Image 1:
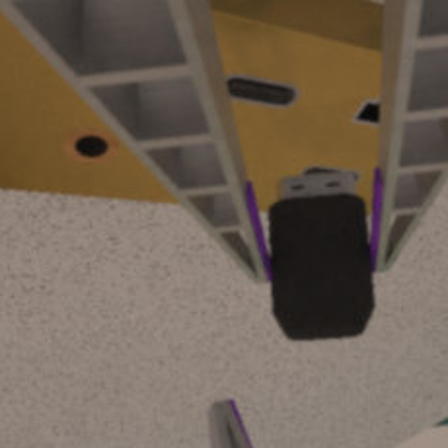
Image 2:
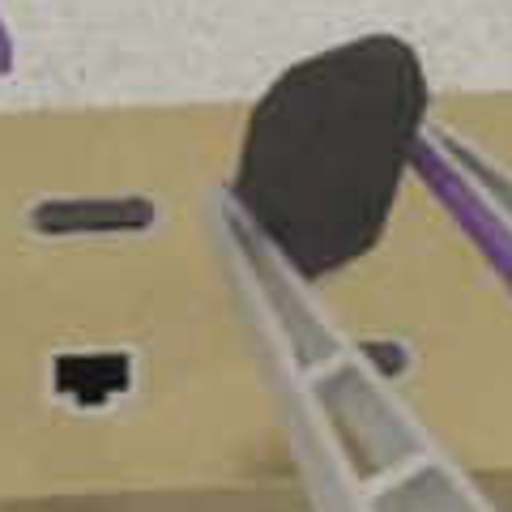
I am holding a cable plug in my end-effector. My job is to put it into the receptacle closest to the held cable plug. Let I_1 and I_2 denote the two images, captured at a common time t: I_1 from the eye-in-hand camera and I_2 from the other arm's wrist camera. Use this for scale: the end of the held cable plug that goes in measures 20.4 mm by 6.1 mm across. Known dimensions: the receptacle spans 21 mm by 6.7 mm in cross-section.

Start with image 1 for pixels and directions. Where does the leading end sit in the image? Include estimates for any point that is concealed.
(314, 180)

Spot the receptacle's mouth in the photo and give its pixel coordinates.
(259, 91)

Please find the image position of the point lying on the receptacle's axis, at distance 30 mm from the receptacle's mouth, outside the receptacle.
(283, 184)

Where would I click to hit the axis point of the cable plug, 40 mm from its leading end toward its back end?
(324, 324)

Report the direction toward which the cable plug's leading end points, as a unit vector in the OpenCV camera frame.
[-0.05, -0.95, 0.32]

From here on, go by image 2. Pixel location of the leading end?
(291, 280)

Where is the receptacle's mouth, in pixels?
(340, 361)

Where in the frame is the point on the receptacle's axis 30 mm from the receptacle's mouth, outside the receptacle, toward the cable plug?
(350, 262)

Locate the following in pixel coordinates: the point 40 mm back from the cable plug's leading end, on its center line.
(347, 85)

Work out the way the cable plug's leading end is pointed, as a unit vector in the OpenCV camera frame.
[-0.16, 0.59, 0.80]

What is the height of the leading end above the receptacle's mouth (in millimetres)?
29 mm

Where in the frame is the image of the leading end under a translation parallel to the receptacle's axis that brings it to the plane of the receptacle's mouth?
(287, 375)

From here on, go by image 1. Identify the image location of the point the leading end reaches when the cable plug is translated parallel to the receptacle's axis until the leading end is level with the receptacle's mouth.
(290, 91)

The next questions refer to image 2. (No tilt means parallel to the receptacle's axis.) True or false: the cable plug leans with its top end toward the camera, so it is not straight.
False

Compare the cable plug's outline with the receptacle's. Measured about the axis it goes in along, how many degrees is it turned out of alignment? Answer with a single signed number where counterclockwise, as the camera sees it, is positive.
+30.7 degrees

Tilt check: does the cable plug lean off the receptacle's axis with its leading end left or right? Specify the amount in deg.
left, 8.2°

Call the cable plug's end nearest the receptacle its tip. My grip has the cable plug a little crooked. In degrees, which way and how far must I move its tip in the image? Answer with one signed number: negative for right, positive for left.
-8.2°

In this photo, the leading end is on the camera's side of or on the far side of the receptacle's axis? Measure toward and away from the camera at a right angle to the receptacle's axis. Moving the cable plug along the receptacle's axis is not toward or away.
camera's side

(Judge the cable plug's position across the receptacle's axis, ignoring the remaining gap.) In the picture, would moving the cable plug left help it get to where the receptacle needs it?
No

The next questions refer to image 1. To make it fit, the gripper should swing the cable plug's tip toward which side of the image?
Left

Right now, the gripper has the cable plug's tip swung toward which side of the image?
Right
